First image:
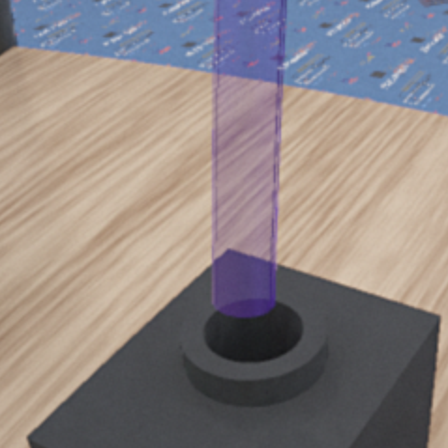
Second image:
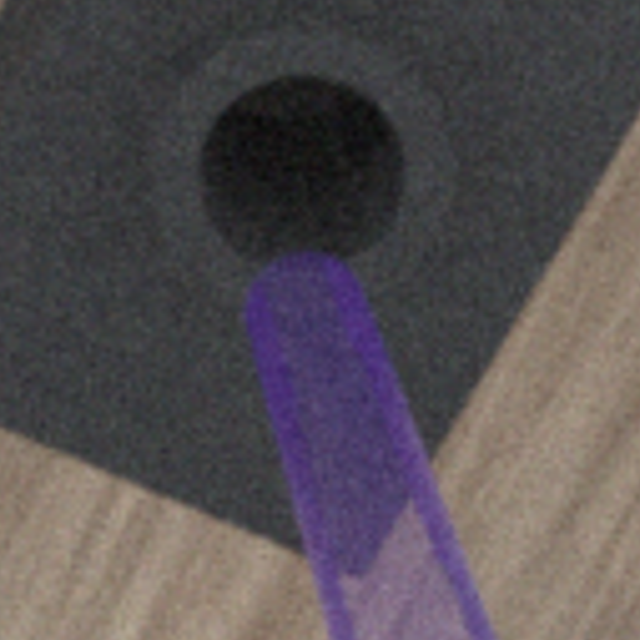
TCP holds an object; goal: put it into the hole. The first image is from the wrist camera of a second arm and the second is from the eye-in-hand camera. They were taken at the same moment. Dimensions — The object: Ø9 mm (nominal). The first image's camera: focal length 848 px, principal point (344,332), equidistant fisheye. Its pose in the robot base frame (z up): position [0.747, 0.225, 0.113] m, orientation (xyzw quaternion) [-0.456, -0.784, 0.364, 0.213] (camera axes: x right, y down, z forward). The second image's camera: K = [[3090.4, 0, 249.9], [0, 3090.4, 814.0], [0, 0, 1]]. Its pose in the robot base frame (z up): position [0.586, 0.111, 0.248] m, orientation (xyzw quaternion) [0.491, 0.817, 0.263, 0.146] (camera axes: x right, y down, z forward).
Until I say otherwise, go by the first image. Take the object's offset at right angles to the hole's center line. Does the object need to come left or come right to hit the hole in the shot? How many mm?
Right, 1.0 mm

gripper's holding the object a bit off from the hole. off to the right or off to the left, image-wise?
to the left

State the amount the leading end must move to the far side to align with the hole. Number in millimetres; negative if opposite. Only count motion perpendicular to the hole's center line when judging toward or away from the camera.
6.2

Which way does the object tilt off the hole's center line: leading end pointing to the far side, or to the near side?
near side

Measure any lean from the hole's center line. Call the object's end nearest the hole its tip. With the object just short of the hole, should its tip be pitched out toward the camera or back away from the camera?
Back away from the camera

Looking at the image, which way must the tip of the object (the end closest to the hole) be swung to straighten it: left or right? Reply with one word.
right

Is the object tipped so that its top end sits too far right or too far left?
right
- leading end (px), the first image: (243,301)
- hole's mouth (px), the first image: (253,329)
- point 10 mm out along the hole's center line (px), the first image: (248,278)
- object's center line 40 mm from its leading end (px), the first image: (249,24)
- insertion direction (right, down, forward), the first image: [0.00, 0.76, 0.64]
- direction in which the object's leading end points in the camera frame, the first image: [-0.07, 0.85, 0.53]
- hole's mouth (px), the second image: (301,175)
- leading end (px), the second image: (305,311)
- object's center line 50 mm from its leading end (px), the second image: (386,563)
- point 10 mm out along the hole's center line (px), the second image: (306,230)
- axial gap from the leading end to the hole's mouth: 10.6 mm
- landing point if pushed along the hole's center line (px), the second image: (300,251)
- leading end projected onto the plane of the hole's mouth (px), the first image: (248,355)

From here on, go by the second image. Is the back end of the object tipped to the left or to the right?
right
